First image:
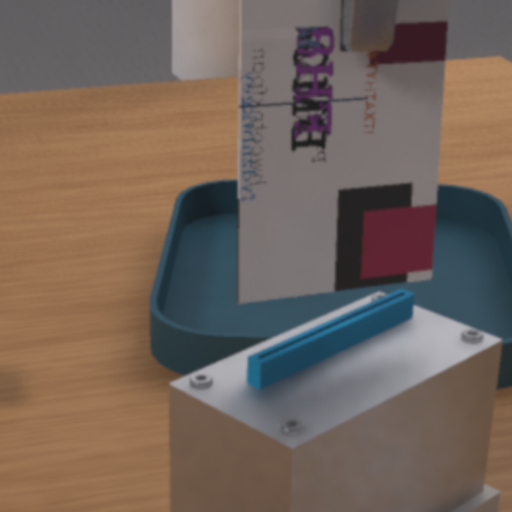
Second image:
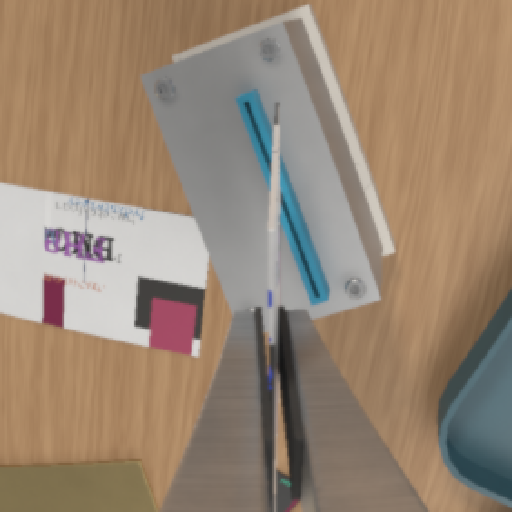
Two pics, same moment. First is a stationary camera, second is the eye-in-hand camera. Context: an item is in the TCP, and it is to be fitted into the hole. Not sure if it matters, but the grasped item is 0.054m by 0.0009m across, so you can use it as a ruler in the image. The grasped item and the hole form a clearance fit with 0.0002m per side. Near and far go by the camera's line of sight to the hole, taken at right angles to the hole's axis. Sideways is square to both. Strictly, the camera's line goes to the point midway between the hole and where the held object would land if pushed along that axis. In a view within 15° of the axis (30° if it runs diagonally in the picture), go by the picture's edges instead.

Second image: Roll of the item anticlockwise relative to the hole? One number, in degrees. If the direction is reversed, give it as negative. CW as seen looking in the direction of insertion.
-20
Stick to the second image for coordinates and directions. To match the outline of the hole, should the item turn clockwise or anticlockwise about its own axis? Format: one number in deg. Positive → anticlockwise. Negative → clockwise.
+20
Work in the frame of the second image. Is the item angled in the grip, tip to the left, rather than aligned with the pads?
No
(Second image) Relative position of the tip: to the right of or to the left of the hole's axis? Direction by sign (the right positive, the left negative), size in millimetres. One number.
0
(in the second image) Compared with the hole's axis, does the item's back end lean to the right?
Yes
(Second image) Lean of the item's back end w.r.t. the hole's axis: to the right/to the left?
Right
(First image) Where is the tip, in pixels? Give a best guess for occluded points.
x=337, y=290
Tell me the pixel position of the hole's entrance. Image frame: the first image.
x=335, y=323
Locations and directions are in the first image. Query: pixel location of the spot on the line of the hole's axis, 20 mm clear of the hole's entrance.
x=339, y=249
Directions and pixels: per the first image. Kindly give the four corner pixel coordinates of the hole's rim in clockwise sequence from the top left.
x=260, y=355, x=399, y=293, x=403, y=294, x=263, y=357
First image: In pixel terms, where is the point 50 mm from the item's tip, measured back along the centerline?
x=344, y=84
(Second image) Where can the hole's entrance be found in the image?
x=283, y=202
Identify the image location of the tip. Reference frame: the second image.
x=278, y=212
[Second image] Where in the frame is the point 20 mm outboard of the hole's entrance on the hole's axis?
x=271, y=224
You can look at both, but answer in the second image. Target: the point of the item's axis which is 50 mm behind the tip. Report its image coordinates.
x=275, y=301
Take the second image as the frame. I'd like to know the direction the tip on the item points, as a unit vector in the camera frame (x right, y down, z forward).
[0.08, -0.24, 0.97]
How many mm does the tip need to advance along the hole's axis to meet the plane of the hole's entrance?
9 mm
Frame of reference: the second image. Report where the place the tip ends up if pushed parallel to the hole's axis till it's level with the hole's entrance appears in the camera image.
x=283, y=202
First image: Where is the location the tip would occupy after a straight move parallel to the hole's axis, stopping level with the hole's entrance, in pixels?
x=335, y=323
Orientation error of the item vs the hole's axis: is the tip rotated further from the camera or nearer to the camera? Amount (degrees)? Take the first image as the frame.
Nearer, 8°
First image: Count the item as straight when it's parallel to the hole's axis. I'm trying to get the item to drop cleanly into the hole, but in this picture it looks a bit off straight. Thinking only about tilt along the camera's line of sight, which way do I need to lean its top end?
Toward the camera
